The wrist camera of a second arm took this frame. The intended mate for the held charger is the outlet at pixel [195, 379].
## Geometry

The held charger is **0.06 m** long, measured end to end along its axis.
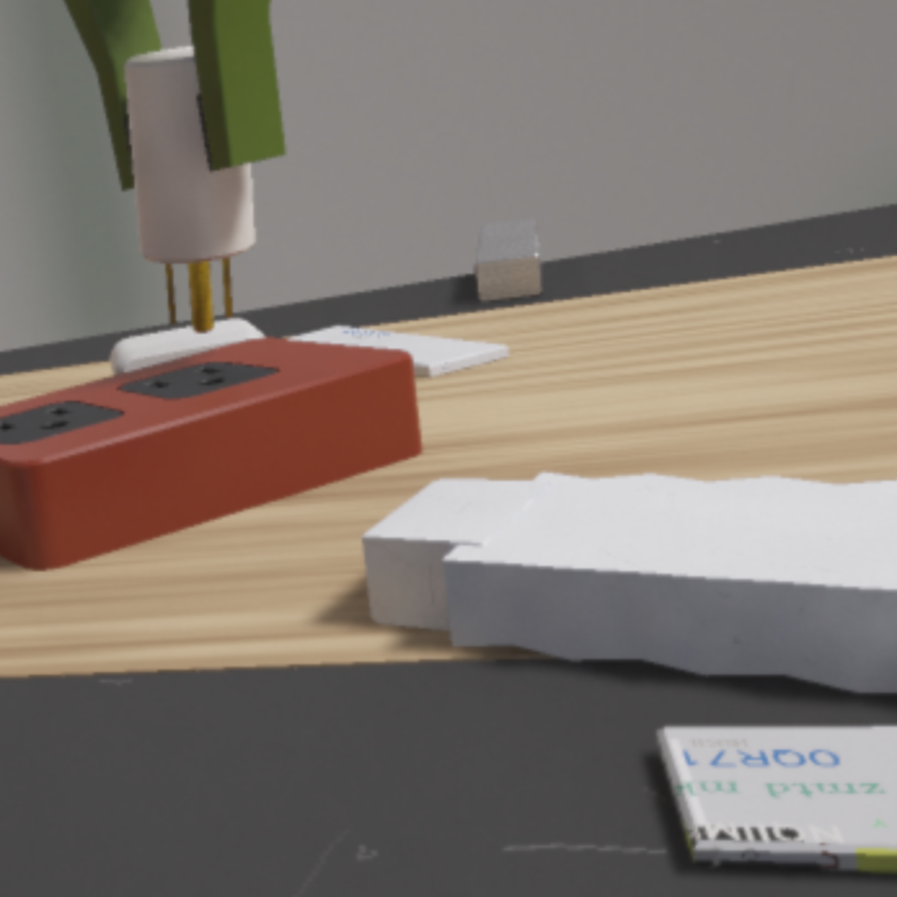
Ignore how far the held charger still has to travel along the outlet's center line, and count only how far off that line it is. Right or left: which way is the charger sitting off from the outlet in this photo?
right
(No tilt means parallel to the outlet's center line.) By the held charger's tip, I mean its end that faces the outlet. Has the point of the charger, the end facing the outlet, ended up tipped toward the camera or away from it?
Away from it
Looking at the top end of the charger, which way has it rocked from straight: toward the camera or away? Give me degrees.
Toward the camera, 7°
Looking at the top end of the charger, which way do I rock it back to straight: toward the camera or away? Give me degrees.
Away from the camera, 7°
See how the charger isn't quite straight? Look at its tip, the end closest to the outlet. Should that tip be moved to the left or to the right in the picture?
Right
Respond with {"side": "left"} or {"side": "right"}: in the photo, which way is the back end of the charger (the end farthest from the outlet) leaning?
{"side": "right"}
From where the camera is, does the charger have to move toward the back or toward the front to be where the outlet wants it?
front
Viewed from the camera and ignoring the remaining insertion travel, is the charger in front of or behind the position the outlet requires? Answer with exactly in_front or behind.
behind
